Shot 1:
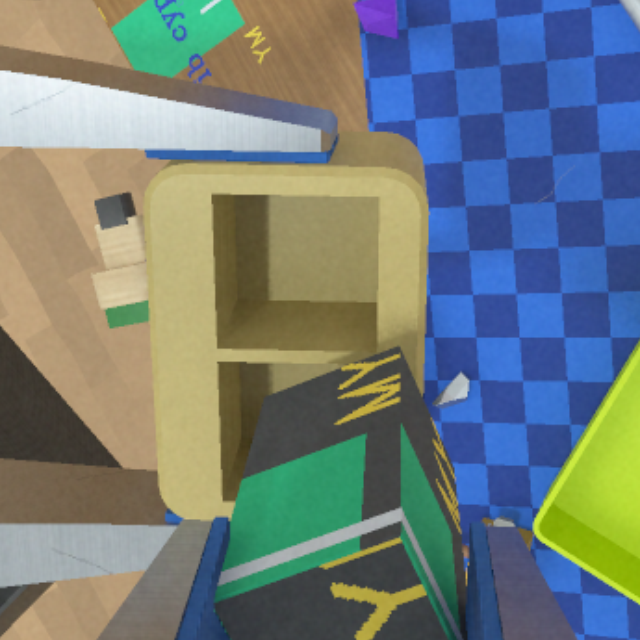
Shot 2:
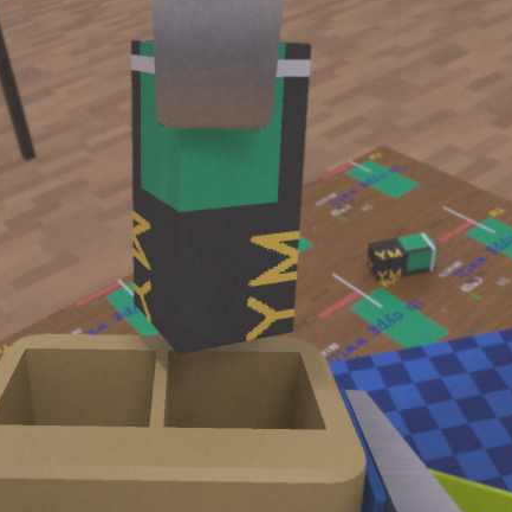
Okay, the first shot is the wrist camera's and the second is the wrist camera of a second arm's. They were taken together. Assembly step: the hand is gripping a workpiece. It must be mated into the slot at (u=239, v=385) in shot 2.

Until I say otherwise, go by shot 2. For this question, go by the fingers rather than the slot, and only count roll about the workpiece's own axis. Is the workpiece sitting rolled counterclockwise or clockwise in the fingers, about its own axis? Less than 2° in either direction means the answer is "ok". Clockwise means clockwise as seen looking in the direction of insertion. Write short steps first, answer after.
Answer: Across its tip, its midline runs from (153,327) to (261,309)
Square in the fingers, that would run from (150,317) to (269,319)
So it's rolled about 24° counterclockwise
Answer: Counterclockwise
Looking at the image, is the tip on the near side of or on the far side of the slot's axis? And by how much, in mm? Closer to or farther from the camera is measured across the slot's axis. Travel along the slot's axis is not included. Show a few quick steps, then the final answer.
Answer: Shot 2: tip at (209,318), slot at (239,385)
Shot 1: tip at (360,431), slot at (297,434)
Let g be the gap along the axis, d the offset away from shot 2's camera, and s the offset to the right in shot 2
s ≈ -6.0 mm
In shot 2 it looks 12.5 mm out along the axis: 0.86 g + 0.5 d + 0.01 s = 12.5
In shot 1 it looks 9.9 mm across the axis (right is positive): 0.99 d + 0.11 s = 9.9
Solving: g = 8.4 mm, d = 10.7 mm
Answer: Far side, 10.7 mm
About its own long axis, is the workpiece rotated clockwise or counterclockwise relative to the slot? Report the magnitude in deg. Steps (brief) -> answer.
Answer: Across its tip, its midline runs from (153,327) to (261,309)
Matched to the slot, that would run from (150,317) to (269,319)
So it's rolled about 24° counterclockwise
Answer: Counterclockwise, 24°
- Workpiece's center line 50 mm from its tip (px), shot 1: (346,635)
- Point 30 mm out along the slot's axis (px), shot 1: (278,534)
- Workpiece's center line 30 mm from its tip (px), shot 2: (213,168)
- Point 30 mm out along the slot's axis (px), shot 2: (245,229)
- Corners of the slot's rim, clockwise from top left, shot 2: (168,350), (300,352), (326,429), (163,427)
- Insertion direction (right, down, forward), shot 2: [-0.01, 0.96, 0.27]
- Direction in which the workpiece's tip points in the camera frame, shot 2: [-0.01, 0.96, 0.27]
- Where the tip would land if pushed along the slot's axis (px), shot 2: (208,356)
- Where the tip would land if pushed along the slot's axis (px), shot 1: (361,408)
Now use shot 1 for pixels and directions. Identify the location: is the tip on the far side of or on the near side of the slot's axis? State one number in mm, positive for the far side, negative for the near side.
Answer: -6.5
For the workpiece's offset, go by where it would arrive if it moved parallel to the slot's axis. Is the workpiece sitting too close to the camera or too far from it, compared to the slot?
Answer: Too close
